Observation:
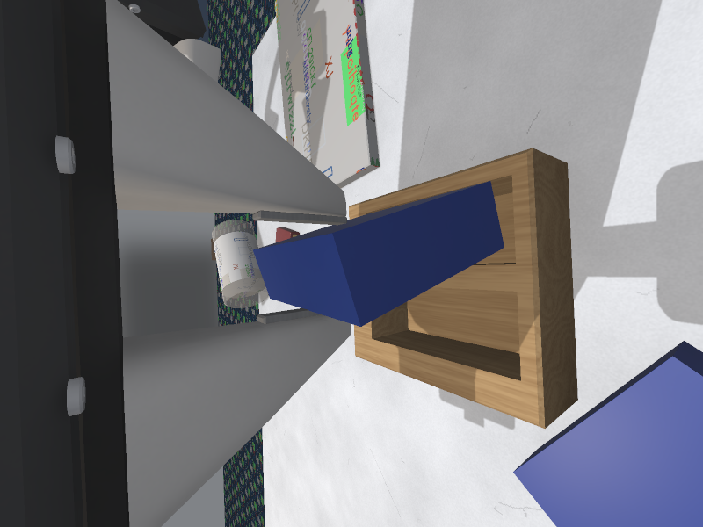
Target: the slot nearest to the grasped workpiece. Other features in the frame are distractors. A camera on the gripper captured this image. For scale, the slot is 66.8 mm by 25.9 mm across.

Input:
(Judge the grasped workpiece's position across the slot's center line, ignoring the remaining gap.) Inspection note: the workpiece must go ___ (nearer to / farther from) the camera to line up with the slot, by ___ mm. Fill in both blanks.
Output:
Farther from, 3.9 mm
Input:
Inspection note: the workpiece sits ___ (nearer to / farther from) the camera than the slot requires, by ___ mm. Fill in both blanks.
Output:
Nearer to, 3.9 mm
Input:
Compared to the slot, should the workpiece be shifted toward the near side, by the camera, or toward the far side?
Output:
Toward the far side, 3.9 mm.
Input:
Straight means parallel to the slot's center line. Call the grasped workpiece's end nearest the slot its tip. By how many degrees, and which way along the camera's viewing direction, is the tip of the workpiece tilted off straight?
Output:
2° toward the camera
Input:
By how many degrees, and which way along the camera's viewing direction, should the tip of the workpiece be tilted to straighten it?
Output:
2° away from the camera
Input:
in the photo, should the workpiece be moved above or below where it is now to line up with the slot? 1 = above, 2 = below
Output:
2
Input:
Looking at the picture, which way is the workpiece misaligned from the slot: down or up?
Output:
Up
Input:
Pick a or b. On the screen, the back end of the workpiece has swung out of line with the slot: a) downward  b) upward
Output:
a
